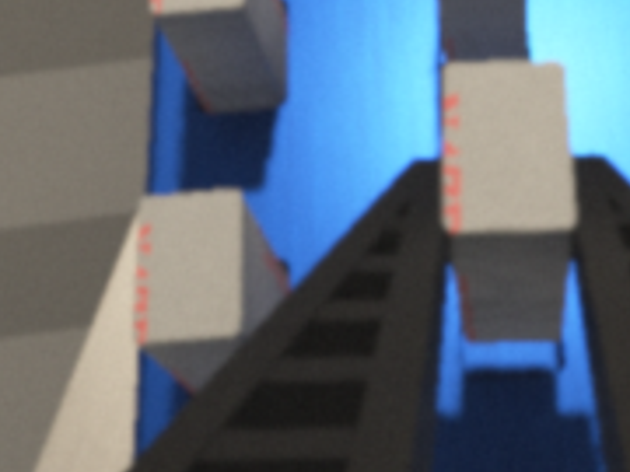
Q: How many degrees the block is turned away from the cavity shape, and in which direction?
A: 3° clockwise
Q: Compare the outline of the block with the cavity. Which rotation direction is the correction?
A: Counterclockwise
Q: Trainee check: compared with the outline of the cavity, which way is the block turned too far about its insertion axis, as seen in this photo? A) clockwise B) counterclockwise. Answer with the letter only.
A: A
